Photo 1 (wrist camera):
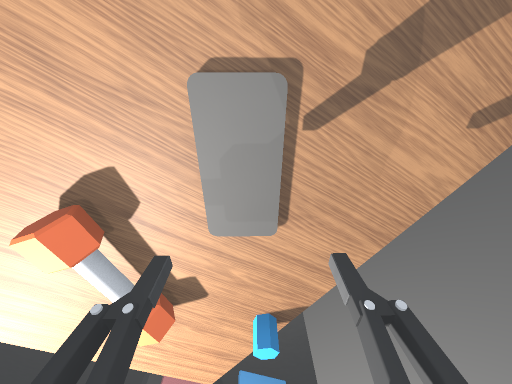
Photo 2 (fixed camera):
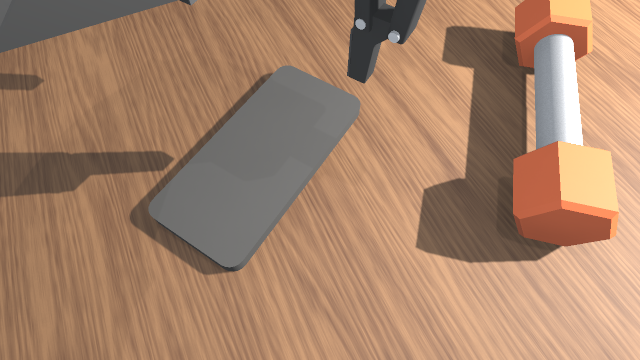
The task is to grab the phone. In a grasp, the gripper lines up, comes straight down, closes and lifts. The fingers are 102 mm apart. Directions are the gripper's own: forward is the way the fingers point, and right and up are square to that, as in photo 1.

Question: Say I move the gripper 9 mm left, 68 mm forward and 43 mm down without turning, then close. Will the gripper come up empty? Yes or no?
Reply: Yes

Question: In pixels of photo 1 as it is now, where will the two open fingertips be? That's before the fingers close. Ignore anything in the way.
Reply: (195, 237) and (292, 236)

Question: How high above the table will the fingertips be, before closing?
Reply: 6 mm

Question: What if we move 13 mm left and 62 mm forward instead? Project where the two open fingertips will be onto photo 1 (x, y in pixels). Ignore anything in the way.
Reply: (181, 207) and (292, 205)

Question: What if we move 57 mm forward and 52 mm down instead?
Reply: (202, 251) and (302, 250)

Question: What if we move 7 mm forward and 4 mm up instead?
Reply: (173, 248) and (327, 246)

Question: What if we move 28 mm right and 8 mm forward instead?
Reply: (216, 250) and (366, 248)
